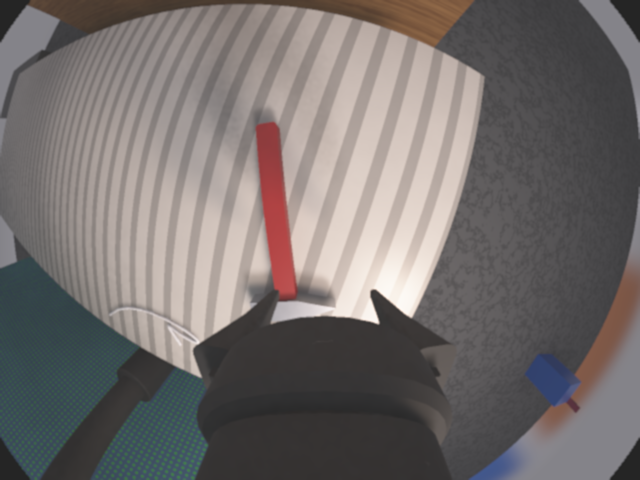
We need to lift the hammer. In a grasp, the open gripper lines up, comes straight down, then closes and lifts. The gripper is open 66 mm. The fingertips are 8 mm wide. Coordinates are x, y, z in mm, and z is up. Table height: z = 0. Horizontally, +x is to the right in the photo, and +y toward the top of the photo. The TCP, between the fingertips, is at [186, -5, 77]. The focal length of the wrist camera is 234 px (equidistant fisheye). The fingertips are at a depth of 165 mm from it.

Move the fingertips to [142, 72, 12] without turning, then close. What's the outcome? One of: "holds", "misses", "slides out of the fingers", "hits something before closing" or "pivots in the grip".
pivots in the grip

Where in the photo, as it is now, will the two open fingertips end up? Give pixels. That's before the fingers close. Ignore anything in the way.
[244, 187] and [312, 185]

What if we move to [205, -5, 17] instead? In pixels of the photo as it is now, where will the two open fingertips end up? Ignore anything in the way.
[310, 267] and [377, 266]

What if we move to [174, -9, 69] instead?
[266, 293] and [352, 294]
